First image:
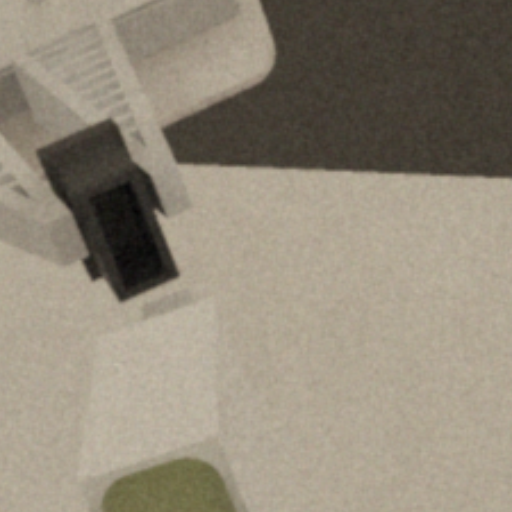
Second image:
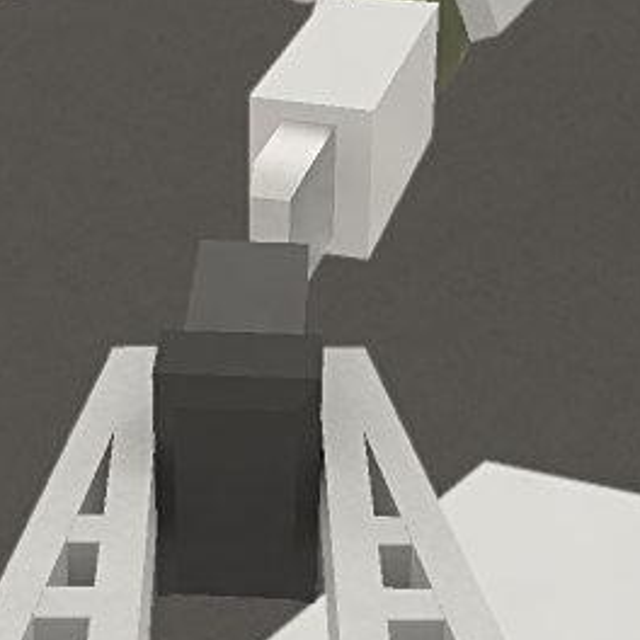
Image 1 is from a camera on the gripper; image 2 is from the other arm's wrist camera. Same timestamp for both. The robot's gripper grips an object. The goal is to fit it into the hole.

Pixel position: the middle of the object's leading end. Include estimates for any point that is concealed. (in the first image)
[186, 333]

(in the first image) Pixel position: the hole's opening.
[128, 235]

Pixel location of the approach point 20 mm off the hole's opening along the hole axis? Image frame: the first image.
[158, 276]

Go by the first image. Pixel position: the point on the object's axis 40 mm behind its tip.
[182, 488]

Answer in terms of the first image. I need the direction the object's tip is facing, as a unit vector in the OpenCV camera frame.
[0.04, -0.42, 0.90]

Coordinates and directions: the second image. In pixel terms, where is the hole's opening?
[254, 327]

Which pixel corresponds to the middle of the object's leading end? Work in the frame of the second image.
[269, 241]

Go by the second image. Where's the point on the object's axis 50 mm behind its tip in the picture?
[381, 65]

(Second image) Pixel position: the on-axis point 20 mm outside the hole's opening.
[265, 223]

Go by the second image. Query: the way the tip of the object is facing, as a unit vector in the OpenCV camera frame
[-0.31, 0.42, -0.85]

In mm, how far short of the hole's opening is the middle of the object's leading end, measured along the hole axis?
27.3 mm

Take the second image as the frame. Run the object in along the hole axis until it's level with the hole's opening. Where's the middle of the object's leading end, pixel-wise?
[255, 382]

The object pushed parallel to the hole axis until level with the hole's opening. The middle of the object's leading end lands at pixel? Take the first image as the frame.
[142, 273]

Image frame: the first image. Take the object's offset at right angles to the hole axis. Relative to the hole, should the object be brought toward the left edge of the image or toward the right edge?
It should be brought toward the left edge.

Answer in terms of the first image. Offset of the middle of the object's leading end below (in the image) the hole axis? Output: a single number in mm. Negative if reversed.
5.2

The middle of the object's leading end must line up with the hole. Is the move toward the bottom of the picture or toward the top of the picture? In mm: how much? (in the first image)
up, 5.2 mm

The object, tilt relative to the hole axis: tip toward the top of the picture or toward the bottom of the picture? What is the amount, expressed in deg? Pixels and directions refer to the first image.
up, 4°

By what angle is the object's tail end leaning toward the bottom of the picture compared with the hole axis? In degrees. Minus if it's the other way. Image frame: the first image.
4

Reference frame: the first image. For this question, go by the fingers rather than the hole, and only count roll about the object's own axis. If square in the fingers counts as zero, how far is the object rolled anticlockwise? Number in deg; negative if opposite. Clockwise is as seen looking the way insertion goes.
22

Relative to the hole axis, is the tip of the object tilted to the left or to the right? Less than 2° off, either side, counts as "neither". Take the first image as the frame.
right
